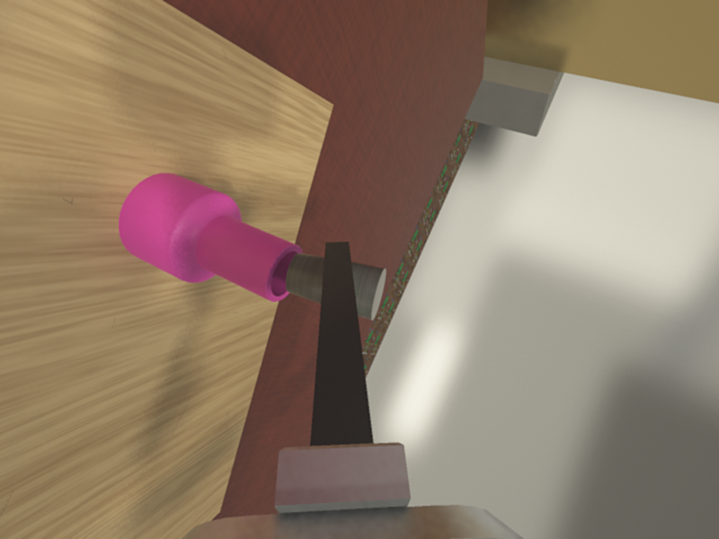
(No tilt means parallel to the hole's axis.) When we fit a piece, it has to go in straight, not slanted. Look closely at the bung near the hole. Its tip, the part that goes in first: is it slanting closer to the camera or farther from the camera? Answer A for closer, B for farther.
A

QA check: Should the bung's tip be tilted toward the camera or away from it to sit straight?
The tip should be tilted 7° away from the camera.

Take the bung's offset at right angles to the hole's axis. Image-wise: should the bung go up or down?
Down

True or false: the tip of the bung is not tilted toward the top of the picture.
True

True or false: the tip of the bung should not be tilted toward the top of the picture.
False
